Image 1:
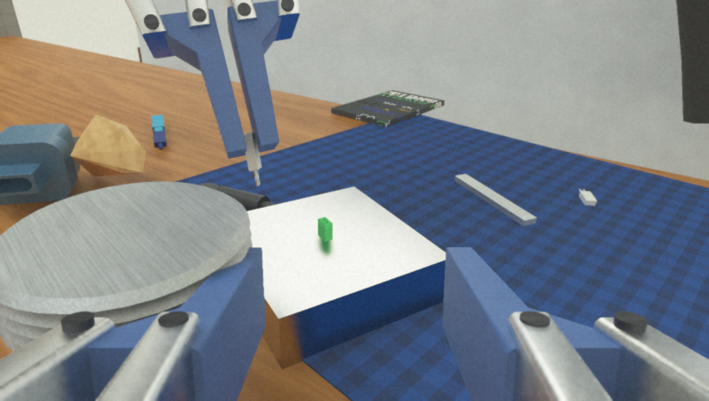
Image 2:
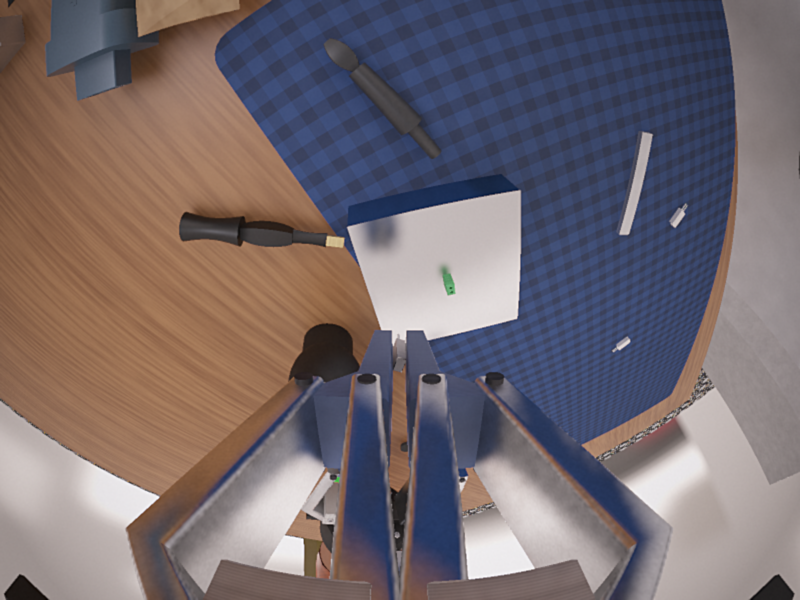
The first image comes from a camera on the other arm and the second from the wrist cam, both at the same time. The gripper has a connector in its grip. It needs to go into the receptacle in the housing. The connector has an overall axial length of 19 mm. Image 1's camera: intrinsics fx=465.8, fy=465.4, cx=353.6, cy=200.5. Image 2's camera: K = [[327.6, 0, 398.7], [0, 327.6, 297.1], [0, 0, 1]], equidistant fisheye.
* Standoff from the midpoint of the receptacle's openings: 22.0 mm
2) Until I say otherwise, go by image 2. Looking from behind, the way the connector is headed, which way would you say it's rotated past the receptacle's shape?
Clockwise.
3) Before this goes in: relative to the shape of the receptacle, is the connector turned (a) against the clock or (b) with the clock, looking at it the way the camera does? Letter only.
b
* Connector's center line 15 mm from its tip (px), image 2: (399, 358)
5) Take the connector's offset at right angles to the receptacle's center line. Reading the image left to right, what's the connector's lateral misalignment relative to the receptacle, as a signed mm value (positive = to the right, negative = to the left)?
-27.4 mm
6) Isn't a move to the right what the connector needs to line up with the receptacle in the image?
Yes
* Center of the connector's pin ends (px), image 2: (397, 337)
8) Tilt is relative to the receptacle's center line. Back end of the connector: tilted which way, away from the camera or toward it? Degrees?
Toward the camera, 16°
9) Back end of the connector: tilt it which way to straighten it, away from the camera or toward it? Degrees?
Away from the camera, 16°
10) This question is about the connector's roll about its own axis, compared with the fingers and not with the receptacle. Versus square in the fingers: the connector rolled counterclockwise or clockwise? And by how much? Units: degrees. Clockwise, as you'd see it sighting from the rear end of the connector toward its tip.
Can't tell exactly from this view: somewhere between 52° clockwise and 12° clockwise. I'd look again from closer, or from another side.
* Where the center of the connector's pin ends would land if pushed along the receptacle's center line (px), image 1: (262, 235)
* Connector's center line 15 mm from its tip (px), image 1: (251, 145)
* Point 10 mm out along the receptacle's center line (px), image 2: (456, 304)
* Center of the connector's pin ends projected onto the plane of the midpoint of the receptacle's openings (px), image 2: (392, 302)
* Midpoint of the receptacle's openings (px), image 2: (451, 290)
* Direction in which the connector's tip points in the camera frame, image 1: [0.13, 0.97, 0.22]
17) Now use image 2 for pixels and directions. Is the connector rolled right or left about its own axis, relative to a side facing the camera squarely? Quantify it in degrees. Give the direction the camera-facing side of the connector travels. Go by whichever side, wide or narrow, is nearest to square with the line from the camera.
Can't tell exactly from this view: probably between 4° left and 36° right. A closer look or another angle would help.
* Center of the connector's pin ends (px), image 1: (258, 185)
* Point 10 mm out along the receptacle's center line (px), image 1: (324, 199)
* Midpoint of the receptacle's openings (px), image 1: (325, 220)
